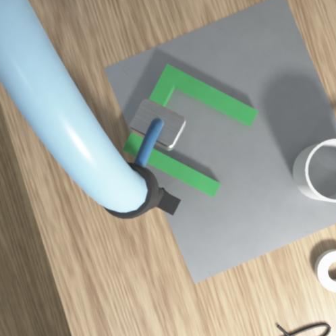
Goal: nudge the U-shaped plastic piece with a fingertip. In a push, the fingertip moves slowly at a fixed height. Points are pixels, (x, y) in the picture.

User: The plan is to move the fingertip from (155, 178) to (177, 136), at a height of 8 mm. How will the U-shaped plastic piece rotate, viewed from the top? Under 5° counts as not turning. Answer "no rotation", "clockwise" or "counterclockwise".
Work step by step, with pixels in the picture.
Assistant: In the picture, it goes mostly up.
The center of mass is at (181, 126).
The push's line passes through the center of mass.
Pushing up, through the center of mass, slides it with almost no turn.
Answer: no rotation
